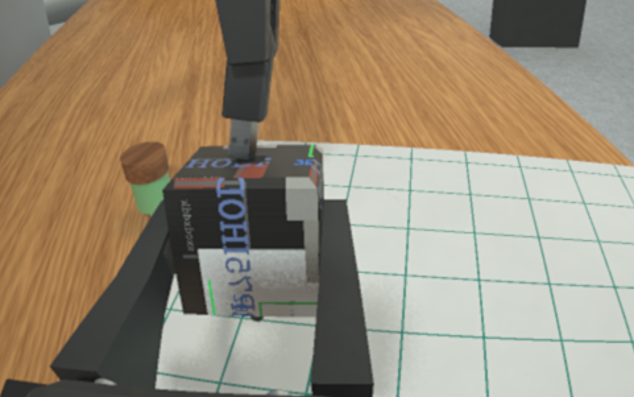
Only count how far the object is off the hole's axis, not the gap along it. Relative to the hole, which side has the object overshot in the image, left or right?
Left
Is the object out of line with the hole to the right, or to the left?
left
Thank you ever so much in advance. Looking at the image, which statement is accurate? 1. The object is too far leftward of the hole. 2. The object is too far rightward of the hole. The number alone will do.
1
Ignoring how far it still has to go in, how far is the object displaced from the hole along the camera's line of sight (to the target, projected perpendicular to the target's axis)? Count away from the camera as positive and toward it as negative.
+3 mm
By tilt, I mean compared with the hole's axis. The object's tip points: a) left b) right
a
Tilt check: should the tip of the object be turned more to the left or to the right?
right
